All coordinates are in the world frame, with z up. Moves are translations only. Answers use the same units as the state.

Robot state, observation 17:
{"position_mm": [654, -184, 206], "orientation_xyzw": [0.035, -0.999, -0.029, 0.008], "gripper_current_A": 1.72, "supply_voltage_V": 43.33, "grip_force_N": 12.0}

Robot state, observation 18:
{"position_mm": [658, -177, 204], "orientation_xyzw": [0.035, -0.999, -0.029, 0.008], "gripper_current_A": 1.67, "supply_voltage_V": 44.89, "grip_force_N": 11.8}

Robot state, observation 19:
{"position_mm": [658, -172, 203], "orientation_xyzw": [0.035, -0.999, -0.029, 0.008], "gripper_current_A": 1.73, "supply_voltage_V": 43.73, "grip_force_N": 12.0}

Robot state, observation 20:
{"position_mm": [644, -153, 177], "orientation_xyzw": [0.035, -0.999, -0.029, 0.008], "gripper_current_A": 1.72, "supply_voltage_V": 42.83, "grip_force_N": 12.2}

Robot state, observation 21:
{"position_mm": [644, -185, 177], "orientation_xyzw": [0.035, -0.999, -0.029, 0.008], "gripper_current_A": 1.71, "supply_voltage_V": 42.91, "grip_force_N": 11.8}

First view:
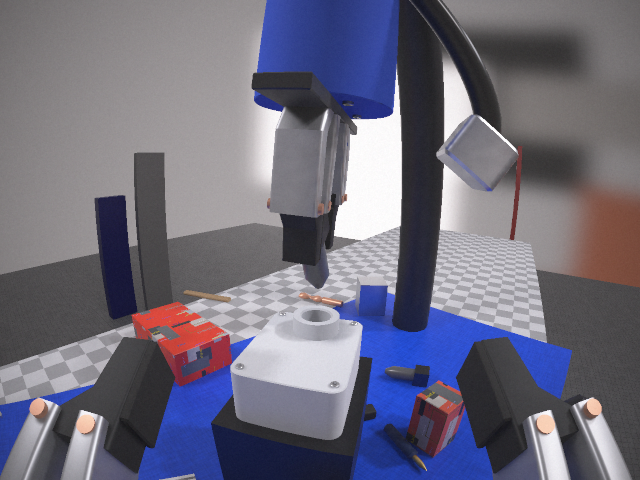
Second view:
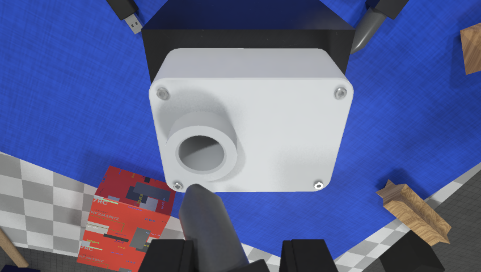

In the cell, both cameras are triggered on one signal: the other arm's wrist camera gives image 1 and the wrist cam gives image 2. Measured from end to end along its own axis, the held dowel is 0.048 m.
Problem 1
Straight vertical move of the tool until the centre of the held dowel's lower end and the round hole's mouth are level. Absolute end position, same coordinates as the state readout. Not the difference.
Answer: [644, -185, 159]

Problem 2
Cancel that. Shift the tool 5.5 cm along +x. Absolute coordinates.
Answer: [699, -185, 177]

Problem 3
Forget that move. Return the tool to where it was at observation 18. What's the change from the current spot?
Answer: [14, 8, 27]

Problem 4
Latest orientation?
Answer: [0.035, -0.999, -0.029, 0.008]
